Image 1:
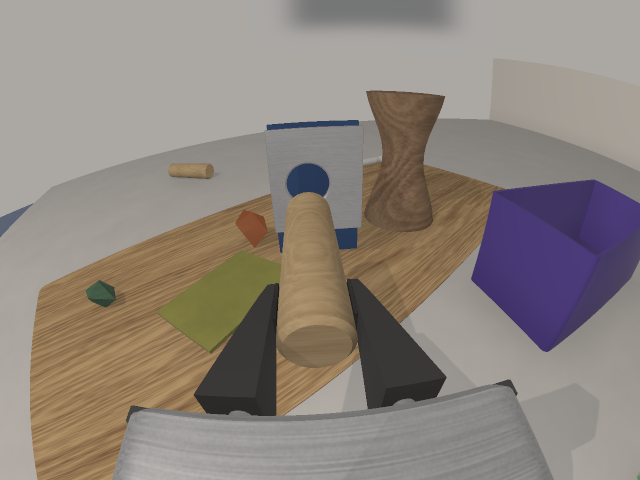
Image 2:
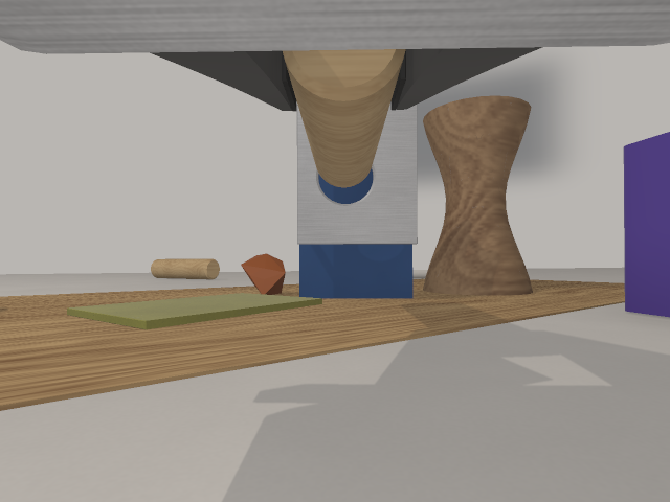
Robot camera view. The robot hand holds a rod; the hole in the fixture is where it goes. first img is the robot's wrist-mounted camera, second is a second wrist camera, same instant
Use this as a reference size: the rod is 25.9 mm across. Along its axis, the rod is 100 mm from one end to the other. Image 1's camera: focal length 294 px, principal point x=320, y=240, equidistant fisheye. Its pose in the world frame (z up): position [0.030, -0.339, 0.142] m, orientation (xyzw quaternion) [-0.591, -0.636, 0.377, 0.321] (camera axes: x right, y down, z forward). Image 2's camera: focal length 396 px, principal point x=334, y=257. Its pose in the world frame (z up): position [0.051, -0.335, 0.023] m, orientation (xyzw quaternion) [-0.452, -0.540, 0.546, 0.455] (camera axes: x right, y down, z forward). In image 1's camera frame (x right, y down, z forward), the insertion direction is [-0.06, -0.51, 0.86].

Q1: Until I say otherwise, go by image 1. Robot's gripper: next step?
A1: It's lined up and straight, so guide it straight in.
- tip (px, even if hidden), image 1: x=308, y=211
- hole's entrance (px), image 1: x=308, y=184
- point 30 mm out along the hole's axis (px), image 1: x=309, y=200
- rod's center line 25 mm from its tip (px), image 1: x=309, y=231
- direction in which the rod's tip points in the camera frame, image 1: [-0.06, -0.51, 0.86]
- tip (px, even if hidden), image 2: x=343, y=159
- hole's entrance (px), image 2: x=345, y=176
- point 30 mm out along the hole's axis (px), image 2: x=346, y=162
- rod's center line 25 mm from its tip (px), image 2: x=343, y=143
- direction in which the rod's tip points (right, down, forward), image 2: [0.02, 0.01, 1.00]
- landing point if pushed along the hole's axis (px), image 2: x=343, y=179
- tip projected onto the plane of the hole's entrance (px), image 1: x=306, y=186
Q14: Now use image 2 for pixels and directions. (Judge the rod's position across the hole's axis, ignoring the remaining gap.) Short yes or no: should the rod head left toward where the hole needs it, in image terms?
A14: No
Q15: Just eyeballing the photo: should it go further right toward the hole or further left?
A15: It should go further right.
